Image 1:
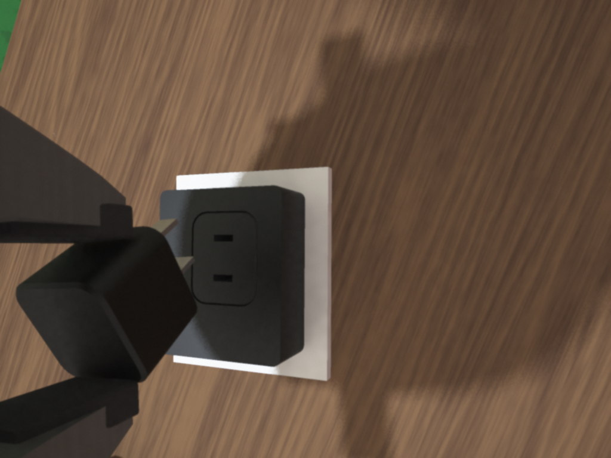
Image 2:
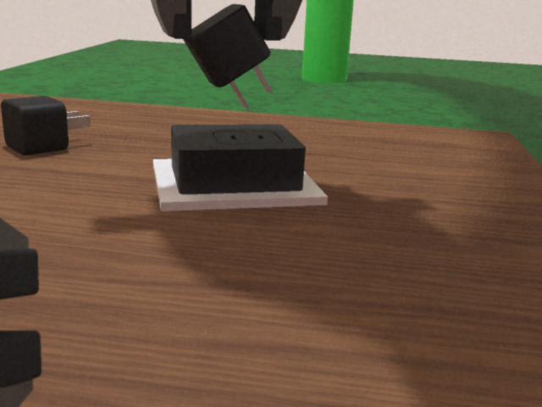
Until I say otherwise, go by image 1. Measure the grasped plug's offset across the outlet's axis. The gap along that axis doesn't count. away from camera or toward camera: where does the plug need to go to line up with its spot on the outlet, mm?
toward camera, 5.1 mm
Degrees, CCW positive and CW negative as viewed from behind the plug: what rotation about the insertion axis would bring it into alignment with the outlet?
-4°
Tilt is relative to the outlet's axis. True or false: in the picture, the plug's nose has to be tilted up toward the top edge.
False
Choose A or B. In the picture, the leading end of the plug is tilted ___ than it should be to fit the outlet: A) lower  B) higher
B
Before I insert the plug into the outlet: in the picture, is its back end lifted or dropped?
Dropped
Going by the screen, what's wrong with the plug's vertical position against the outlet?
It's high
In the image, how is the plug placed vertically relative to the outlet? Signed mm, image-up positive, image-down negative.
+5.6 mm
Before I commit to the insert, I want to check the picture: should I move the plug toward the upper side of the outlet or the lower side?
Move it toward the lower side in the picture.
